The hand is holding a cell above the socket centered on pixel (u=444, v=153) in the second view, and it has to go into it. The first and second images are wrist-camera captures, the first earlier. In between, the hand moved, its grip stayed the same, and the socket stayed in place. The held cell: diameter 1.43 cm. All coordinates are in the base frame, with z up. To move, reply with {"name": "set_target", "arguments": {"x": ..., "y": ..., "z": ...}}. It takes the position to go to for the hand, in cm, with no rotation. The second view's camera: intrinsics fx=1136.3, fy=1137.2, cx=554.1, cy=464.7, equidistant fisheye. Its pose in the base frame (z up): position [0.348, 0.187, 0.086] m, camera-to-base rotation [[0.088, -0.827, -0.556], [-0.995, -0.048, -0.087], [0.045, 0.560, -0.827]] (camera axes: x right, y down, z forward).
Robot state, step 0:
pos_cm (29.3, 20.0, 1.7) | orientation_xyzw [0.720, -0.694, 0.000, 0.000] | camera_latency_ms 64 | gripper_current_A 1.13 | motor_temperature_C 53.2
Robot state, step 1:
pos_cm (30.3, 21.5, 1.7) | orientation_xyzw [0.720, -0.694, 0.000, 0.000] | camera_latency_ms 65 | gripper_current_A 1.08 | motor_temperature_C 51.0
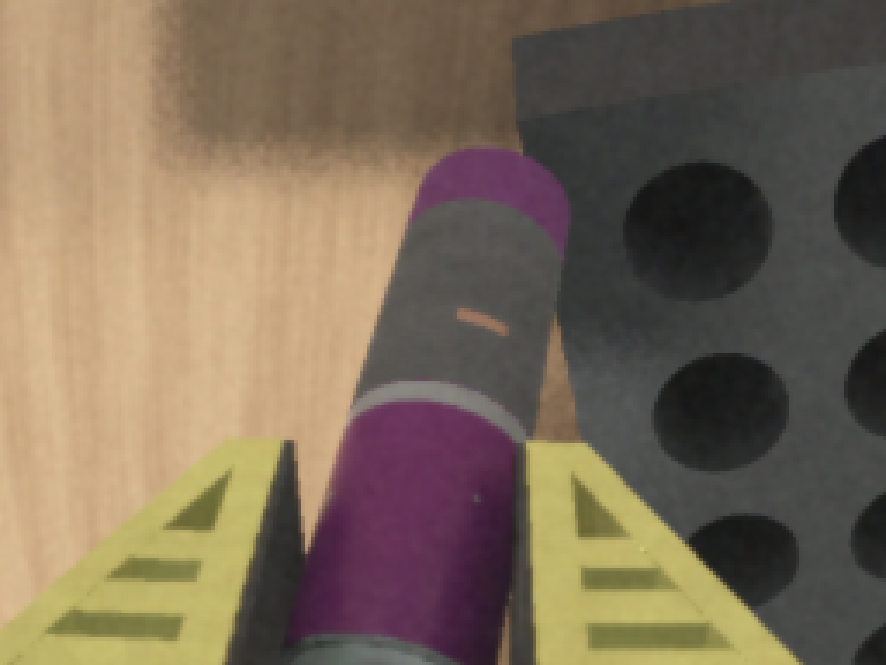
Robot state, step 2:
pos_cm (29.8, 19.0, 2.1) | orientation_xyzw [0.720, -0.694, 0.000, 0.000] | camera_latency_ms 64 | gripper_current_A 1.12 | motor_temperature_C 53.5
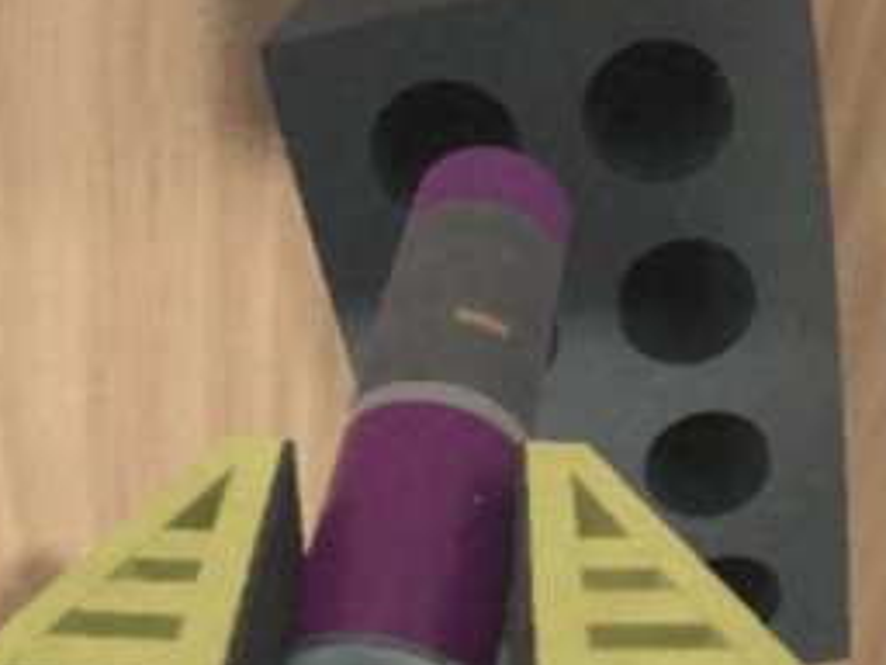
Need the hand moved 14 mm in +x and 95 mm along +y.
{"name": "set_target", "arguments": {"x": 31.2, "y": 28.5, "z": 2.1}}

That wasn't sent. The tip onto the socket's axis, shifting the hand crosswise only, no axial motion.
{"name": "set_target", "arguments": {"x": 30.1, "y": 19.5, "z": 2.1}}
